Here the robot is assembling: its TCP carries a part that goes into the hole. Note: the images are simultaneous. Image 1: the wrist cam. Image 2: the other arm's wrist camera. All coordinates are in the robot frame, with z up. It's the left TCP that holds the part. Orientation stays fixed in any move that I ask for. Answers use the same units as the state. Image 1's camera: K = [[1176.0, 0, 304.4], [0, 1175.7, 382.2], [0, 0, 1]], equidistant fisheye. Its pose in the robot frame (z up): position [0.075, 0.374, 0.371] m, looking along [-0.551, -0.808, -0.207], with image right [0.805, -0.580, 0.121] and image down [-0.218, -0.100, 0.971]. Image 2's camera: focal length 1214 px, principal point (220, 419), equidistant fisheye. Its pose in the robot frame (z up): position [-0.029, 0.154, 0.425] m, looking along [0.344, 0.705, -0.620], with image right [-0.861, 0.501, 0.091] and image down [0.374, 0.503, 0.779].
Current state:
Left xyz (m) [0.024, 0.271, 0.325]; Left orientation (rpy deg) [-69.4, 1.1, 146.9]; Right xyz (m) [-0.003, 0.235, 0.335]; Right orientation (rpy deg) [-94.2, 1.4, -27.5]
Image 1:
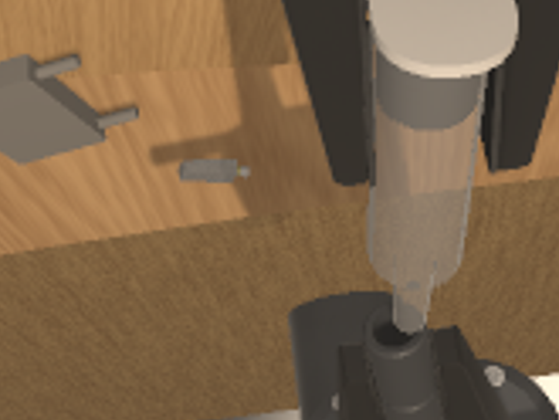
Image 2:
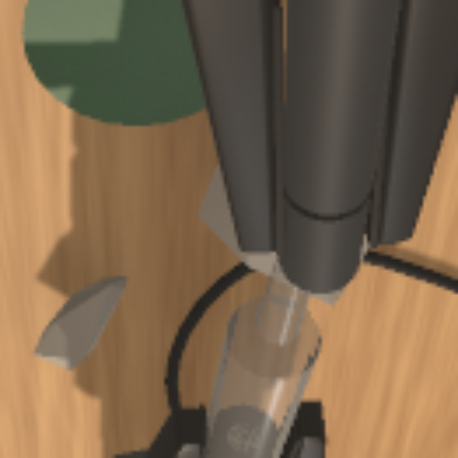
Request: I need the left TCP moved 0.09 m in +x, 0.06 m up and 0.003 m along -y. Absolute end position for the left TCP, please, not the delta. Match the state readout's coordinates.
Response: [0.114, 0.268, 0.385]
